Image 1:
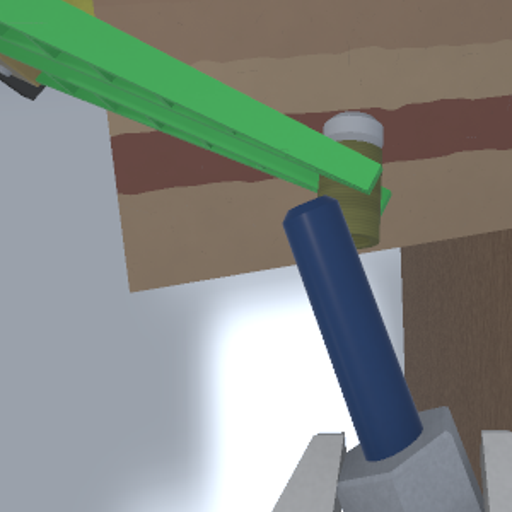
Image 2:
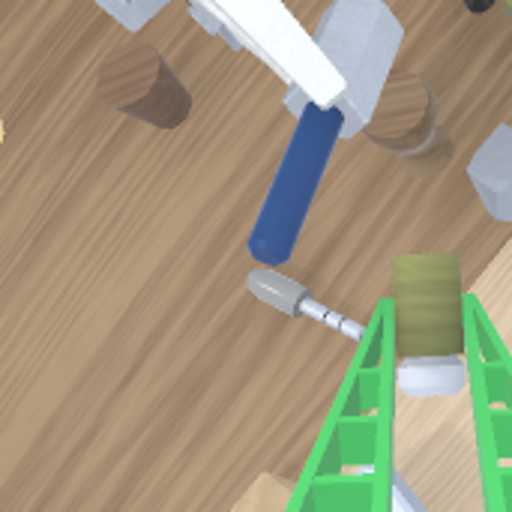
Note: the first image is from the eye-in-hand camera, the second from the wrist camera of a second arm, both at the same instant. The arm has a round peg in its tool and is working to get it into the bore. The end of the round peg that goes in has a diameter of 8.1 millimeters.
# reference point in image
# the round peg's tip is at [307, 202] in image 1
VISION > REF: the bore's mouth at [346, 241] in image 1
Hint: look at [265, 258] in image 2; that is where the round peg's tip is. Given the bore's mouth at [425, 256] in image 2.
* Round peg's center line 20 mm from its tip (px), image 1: [359, 345]
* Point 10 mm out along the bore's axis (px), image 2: [421, 200]
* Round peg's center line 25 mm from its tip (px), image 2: [311, 144]
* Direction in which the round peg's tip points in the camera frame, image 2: [-0.31, 0.90, -0.32]
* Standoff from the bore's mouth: 1 mm
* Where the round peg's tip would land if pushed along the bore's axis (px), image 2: [265, 266]
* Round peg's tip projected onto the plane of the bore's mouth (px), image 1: [308, 192]

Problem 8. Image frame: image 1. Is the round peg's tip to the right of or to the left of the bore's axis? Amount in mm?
7 mm left

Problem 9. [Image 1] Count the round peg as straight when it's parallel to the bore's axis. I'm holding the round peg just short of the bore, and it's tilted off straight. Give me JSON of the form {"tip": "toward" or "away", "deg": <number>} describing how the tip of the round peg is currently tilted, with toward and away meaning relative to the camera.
{"tip": "toward", "deg": 15}

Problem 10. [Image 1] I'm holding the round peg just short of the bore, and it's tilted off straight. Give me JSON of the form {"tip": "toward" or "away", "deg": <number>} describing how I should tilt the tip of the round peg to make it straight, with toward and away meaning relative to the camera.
{"tip": "away", "deg": 15}

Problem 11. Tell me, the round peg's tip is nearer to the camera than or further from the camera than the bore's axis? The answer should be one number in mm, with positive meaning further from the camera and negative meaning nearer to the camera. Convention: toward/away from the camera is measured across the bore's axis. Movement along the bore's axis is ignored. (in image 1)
-27

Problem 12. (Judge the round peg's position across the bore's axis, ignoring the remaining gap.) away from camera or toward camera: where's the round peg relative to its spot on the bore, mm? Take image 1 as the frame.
toward camera, 27 mm

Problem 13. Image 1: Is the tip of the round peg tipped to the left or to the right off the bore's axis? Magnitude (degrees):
25° left

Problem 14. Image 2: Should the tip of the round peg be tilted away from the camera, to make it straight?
Yes

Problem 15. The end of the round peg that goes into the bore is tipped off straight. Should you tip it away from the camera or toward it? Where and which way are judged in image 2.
away
